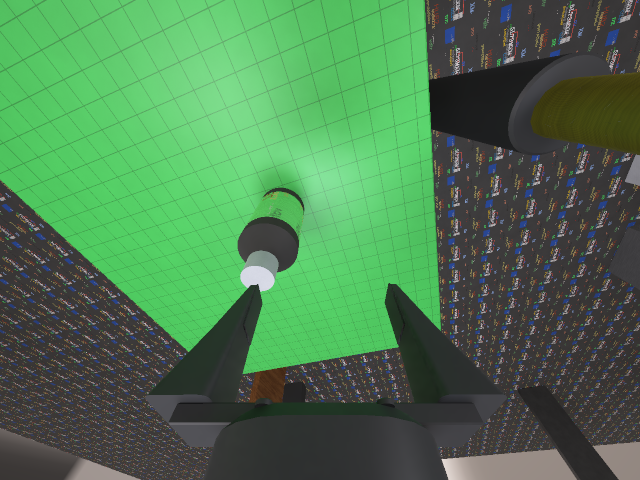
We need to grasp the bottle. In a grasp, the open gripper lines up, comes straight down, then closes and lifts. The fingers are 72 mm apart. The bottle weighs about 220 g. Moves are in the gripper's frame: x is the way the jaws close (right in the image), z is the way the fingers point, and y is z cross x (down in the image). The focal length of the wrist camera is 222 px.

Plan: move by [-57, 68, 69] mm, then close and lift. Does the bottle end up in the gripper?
No.

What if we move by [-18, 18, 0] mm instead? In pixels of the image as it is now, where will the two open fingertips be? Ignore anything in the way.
[236, 314] and [352, 313]

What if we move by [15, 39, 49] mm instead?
[298, 283] and [382, 283]

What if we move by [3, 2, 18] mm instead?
[272, 275] and [383, 274]
